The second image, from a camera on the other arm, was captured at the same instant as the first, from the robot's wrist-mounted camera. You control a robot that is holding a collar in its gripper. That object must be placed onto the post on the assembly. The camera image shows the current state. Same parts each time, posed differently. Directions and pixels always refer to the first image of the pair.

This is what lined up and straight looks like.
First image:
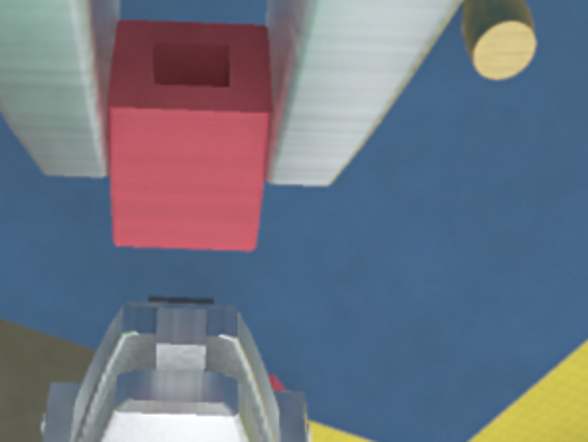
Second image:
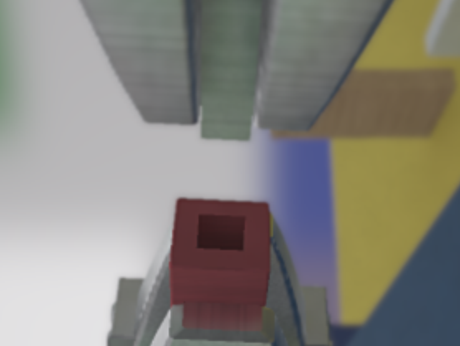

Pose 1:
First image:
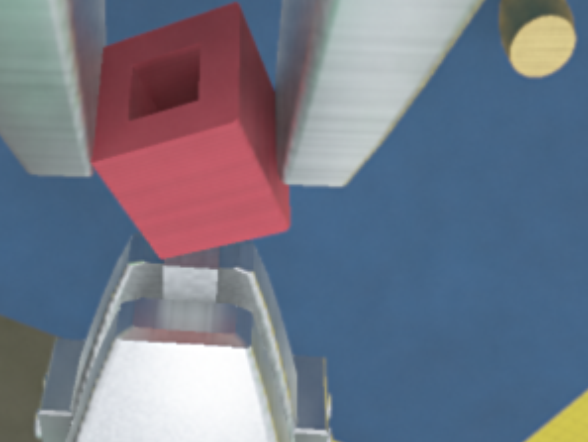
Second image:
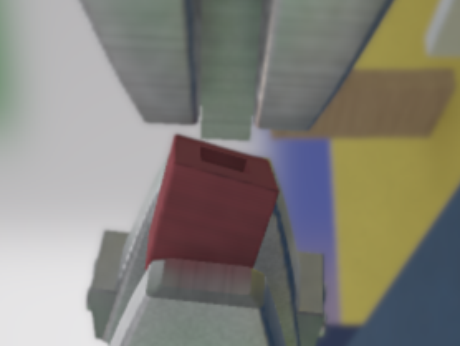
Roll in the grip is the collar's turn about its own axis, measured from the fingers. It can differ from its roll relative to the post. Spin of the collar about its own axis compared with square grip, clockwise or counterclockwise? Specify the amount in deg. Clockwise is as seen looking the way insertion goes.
clockwise, 0.4°

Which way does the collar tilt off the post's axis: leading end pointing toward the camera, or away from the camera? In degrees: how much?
away, 14.9°

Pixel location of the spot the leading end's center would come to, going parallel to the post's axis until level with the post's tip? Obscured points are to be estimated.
(219, 251)

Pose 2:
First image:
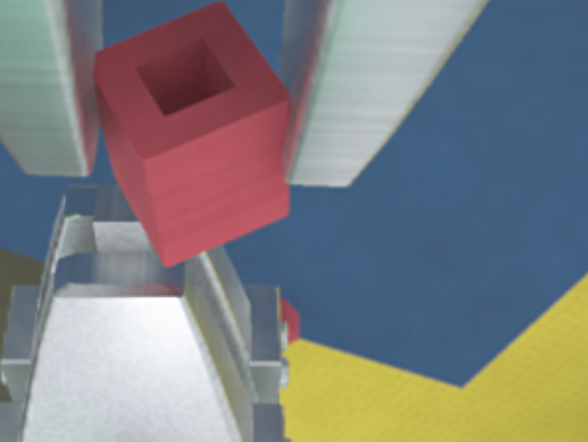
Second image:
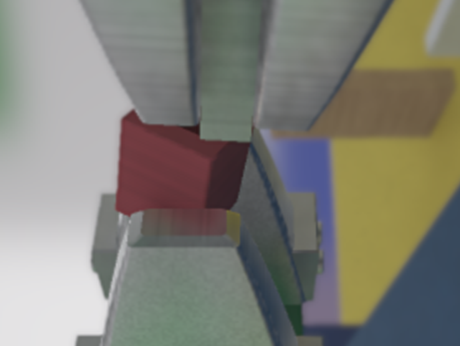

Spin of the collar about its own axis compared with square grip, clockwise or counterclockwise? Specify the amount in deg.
counterclockwise, 26.0°

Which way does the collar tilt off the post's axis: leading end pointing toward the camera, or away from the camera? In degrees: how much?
away, 6.9°

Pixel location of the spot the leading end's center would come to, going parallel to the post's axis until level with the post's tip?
(199, 234)

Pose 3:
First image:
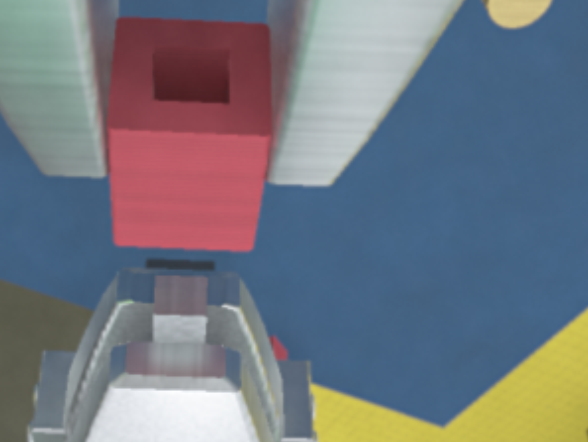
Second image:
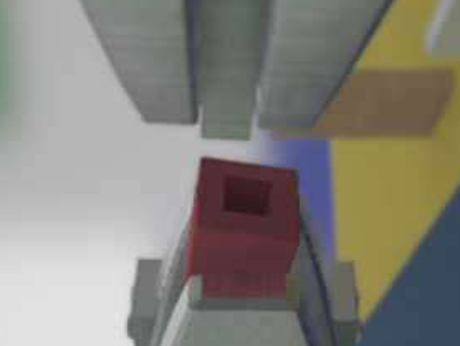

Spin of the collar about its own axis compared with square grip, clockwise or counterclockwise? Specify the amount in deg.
counterclockwise, 0.2°

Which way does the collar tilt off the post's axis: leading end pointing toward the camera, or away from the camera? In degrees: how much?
away, 6.4°

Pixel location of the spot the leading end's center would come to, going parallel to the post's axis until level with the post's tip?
(181, 272)

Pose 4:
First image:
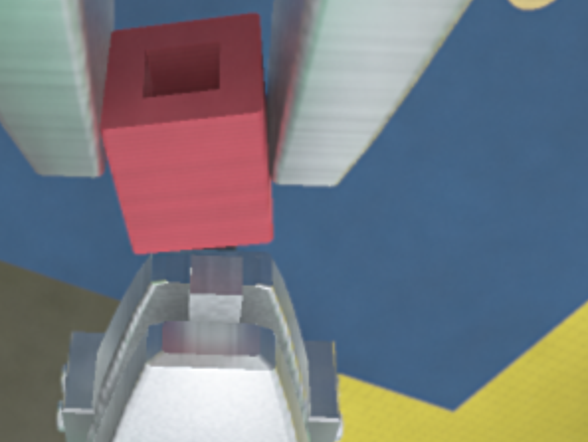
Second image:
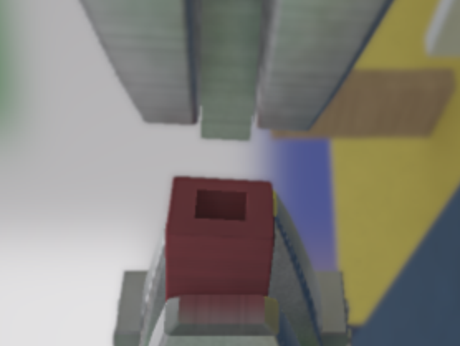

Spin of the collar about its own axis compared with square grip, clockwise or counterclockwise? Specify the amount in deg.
0.0°

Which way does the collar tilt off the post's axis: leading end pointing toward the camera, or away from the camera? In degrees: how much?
away, 0.8°

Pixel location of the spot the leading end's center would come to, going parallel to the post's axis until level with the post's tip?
(199, 275)
